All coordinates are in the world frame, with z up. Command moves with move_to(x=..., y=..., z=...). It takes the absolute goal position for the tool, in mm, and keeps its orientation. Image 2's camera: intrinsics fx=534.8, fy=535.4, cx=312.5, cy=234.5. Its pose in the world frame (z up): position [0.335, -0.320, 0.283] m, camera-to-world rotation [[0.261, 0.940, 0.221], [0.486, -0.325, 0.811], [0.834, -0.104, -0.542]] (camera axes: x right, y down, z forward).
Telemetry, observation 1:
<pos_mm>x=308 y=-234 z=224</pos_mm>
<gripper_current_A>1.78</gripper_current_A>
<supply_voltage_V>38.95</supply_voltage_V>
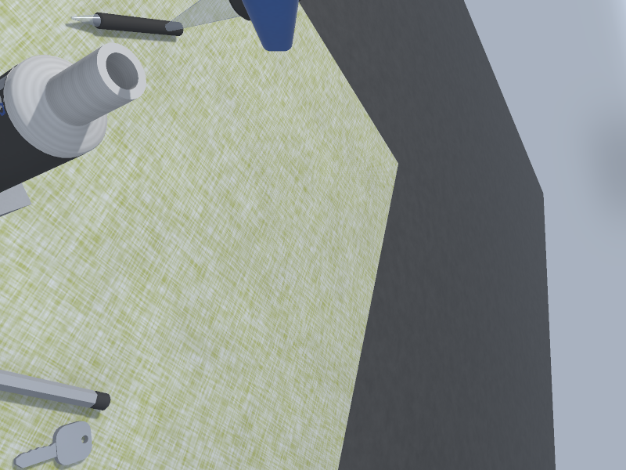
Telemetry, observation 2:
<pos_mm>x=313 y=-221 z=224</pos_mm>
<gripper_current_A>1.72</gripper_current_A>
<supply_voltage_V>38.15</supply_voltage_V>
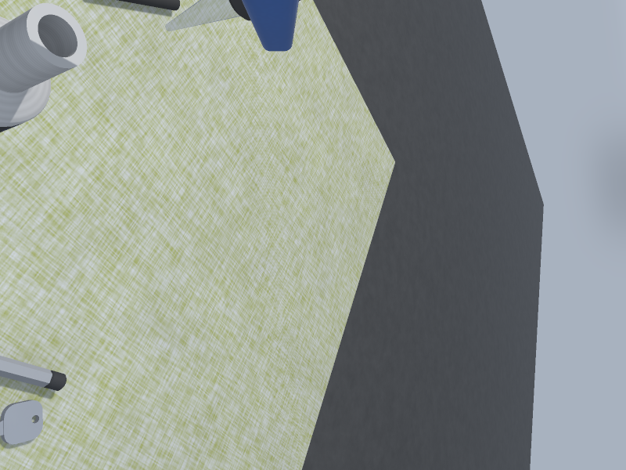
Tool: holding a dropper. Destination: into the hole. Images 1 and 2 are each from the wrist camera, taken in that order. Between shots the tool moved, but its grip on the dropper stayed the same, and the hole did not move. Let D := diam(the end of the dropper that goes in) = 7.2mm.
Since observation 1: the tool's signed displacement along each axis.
x=5 y=13 z=0
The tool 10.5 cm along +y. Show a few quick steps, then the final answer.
Now at x=313 y=-221 z=224
Move by x=0 y=105 z=0
x: 313 + 0 = 313
y: -221 + 105 = -116
z: 224 + 0 = 224
Answer: move_to(x=313, y=-116, z=224)
